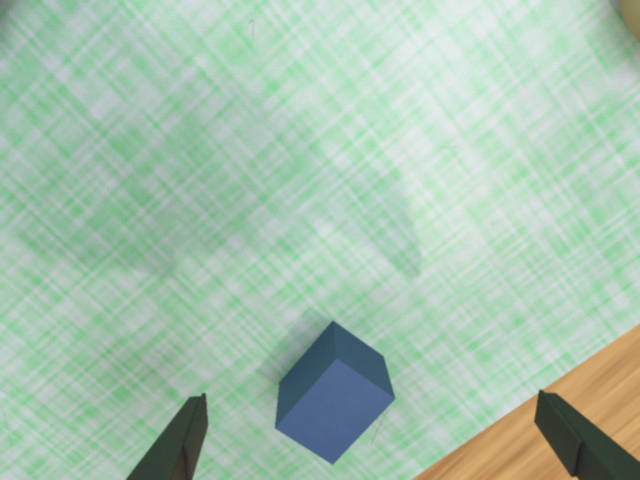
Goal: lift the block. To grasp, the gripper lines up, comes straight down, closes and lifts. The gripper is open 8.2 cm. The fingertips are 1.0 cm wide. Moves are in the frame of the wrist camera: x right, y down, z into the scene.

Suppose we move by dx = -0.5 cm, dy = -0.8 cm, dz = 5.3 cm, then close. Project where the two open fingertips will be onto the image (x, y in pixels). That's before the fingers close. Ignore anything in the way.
(227, 334) and (457, 332)

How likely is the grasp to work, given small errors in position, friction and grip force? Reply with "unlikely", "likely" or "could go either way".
unlikely

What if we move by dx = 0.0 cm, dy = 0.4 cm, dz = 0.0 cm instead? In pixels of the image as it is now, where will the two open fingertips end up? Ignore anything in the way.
(207, 427) and (535, 423)

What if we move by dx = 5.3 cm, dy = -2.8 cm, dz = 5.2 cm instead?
(390, 280) and (620, 278)

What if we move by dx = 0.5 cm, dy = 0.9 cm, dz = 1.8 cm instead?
(241, 420) and (527, 417)

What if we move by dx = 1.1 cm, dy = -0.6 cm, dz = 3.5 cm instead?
(266, 350) and (521, 348)
